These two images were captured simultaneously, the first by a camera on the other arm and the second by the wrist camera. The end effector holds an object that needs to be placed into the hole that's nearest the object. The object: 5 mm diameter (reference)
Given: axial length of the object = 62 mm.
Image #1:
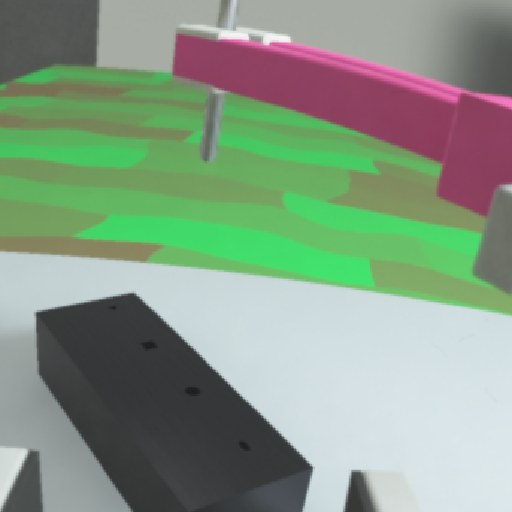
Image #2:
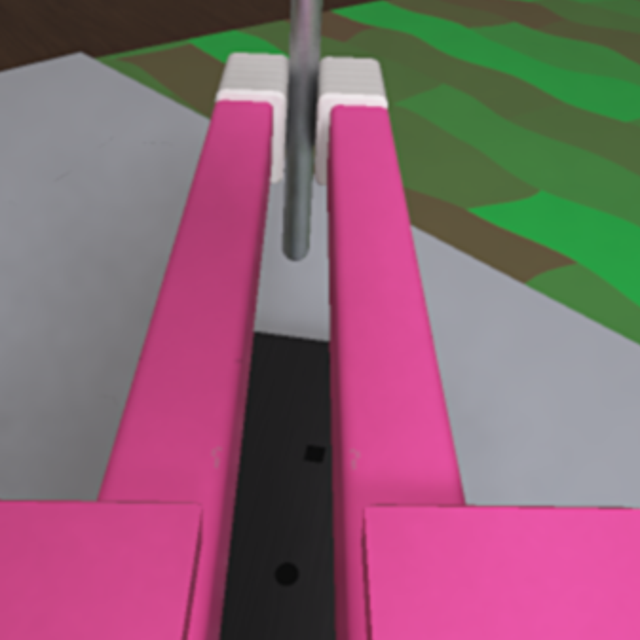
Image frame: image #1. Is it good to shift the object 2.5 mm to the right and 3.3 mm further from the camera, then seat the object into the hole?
No. That move goes the wrong way. Swing the object's back end 3° to the left, pivoting on its lower end. Move the object 2.5 mm to the right and 3.3 mm nearer to the camera. Then guide it straight in.
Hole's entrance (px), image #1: (192, 390)
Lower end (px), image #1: (206, 161)
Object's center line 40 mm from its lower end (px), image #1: (226, 24)
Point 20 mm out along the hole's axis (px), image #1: (197, 339)
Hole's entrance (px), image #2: (286, 574)
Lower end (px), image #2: (295, 258)
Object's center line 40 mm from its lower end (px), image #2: (304, 60)
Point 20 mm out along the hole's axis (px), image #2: (288, 505)
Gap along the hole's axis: 77.2 mm
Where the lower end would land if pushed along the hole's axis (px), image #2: (289, 555)
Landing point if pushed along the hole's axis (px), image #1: (185, 384)
